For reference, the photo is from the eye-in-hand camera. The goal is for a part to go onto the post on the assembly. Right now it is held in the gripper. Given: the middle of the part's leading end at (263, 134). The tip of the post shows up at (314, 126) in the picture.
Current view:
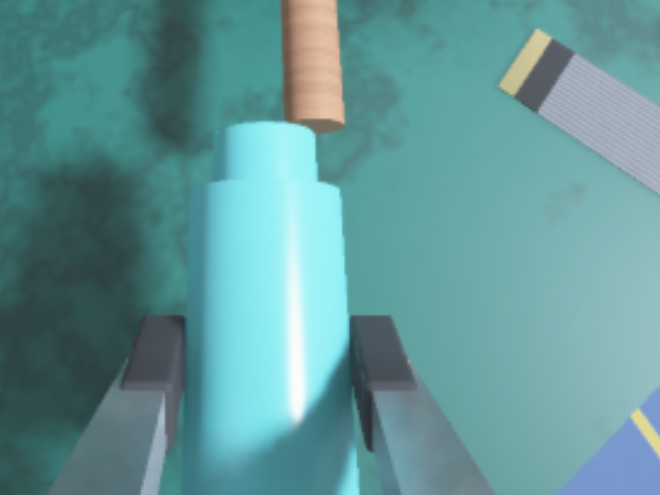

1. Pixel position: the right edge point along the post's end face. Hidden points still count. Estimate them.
(344, 126)
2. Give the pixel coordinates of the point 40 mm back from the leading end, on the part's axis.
(268, 427)
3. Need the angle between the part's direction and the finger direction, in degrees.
62°
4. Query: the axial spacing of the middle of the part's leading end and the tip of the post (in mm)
4 mm
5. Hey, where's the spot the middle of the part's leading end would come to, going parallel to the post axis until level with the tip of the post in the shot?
(263, 109)
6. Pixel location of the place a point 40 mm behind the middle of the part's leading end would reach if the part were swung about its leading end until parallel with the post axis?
(268, 427)
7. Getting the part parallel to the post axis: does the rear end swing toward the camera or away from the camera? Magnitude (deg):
0°
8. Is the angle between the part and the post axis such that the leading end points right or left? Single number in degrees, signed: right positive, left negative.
0
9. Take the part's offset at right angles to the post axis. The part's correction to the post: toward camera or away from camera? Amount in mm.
Away from camera, 11 mm.
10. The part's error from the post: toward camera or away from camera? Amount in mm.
Toward camera, 11 mm.
